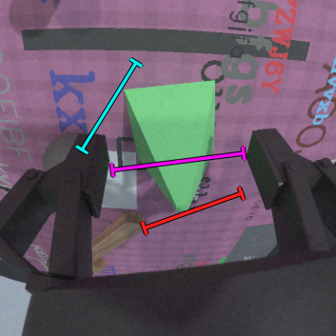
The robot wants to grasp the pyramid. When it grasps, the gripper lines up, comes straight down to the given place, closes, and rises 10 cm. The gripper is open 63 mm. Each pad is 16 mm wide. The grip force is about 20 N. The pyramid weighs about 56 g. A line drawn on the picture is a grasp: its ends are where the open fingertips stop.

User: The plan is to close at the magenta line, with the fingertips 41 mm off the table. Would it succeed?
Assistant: Yes.
